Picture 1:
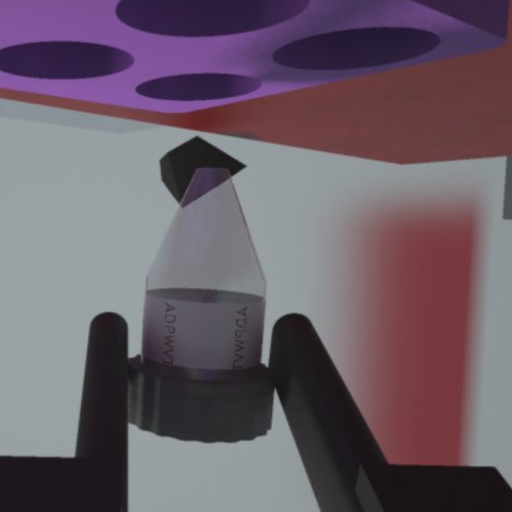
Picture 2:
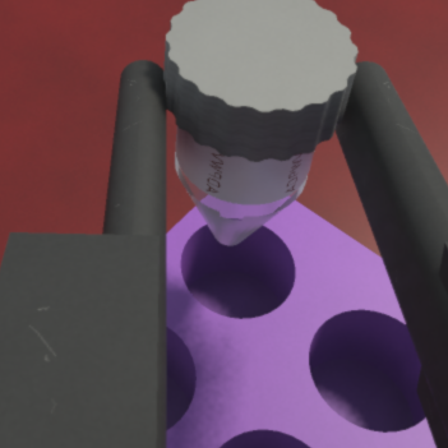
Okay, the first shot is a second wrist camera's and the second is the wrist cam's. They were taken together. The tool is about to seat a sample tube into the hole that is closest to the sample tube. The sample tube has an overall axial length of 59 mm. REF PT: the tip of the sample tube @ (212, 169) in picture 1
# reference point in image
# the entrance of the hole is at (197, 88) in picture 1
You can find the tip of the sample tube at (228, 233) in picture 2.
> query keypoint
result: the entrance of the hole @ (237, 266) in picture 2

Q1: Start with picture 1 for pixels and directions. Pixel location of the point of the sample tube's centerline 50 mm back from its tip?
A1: (198, 383)
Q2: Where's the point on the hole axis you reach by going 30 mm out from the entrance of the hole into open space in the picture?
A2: (195, 221)
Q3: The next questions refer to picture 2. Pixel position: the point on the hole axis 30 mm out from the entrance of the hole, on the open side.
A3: (246, 194)
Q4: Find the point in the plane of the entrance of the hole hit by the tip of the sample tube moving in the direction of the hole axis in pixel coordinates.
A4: (224, 274)
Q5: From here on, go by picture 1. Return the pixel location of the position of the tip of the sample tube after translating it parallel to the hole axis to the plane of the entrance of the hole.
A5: (214, 85)
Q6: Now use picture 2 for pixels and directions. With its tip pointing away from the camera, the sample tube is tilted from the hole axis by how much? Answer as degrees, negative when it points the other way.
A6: -3
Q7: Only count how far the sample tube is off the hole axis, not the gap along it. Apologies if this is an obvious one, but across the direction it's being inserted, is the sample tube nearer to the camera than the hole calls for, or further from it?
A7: nearer
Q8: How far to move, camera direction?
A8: 3.0 mm away from the camera.
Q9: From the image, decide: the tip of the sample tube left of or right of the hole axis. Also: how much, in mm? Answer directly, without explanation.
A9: Left, 3.0 mm
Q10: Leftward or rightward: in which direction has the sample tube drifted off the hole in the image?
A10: Leftward
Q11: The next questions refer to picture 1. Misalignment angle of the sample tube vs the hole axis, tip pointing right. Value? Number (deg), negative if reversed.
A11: 3
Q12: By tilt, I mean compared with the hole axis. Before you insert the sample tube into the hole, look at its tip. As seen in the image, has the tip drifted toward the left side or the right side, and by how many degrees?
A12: The right side, 3 degrees
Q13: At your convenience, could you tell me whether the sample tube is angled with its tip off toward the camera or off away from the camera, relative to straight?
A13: Toward
